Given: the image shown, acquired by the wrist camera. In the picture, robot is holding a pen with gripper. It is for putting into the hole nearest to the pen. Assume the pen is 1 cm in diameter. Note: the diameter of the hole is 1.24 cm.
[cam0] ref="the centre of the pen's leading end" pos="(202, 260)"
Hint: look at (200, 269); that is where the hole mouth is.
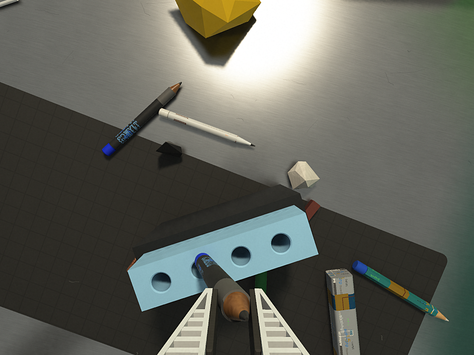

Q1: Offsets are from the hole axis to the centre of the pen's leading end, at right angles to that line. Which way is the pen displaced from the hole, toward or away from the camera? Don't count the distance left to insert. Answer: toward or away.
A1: toward
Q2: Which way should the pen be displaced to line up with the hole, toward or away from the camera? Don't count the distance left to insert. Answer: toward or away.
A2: away
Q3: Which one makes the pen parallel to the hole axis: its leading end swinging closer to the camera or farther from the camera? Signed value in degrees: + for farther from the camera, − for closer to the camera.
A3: -13
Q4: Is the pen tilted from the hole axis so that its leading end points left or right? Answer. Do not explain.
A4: Left
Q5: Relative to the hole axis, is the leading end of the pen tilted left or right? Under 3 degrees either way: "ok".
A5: Left
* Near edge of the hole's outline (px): (203, 260)
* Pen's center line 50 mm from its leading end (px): (214, 277)
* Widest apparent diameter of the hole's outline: 20 px
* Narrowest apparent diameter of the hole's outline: 19 px
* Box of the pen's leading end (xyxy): [196, 254, 208, 267]
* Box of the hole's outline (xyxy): [191, 260, 210, 279]
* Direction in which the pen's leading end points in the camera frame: [-0.23, 0.12, 0.97]
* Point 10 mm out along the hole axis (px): (199, 275)
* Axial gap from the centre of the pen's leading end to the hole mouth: 1.2 mm
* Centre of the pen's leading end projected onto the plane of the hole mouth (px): (202, 260)
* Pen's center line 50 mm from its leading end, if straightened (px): (191, 297)
